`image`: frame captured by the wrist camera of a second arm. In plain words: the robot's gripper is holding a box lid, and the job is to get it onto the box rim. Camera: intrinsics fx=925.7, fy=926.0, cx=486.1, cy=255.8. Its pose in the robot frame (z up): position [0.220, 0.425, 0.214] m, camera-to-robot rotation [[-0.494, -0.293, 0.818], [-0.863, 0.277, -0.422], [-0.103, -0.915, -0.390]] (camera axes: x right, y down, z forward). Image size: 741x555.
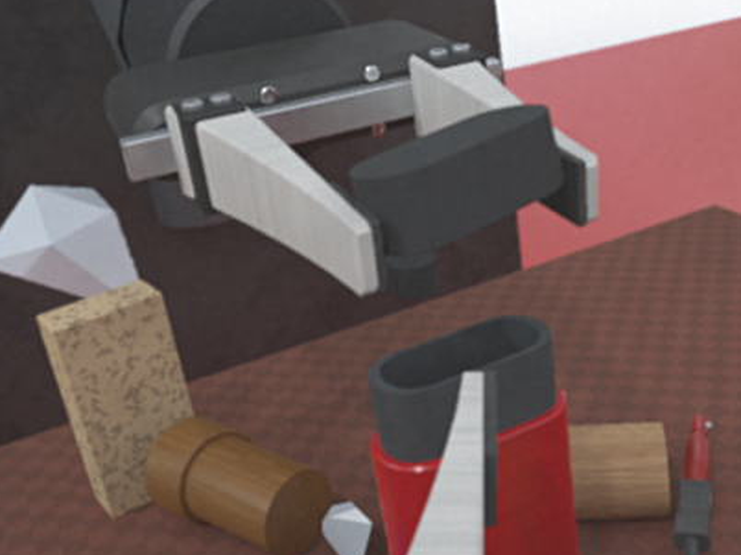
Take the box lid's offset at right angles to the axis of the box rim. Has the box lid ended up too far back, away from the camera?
Yes

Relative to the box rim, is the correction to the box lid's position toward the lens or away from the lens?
Toward the lens

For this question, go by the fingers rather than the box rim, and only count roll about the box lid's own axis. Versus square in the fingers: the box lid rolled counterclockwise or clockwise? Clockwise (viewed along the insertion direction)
Counterclockwise
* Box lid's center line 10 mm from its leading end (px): (460, 172)

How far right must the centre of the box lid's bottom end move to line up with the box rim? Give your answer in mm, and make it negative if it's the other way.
-6.3

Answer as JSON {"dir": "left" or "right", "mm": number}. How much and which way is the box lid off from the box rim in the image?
{"dir": "right", "mm": 6.3}
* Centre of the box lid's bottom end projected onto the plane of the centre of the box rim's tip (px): (484, 329)

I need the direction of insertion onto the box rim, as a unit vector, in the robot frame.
[0.00, 0.00, -1.00]

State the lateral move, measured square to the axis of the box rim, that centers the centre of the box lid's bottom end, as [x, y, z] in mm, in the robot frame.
[-6.5, 10.1, 0.0]

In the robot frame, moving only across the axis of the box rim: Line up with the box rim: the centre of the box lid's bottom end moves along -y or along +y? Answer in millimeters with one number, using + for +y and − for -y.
10.1

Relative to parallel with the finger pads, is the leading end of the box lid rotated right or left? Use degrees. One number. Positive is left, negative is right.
-6

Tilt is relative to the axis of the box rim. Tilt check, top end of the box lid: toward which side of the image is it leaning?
Left

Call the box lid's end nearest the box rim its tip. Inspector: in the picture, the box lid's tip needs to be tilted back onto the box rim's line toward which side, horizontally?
Left
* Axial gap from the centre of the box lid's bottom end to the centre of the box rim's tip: 31.3 mm
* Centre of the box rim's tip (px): (461, 351)

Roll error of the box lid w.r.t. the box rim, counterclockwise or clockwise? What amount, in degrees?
Counterclockwise, 9°

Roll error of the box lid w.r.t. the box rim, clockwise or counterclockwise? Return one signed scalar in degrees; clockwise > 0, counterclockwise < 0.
-9
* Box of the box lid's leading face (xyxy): [372, 173, 563, 256]

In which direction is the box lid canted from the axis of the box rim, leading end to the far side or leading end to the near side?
Near side
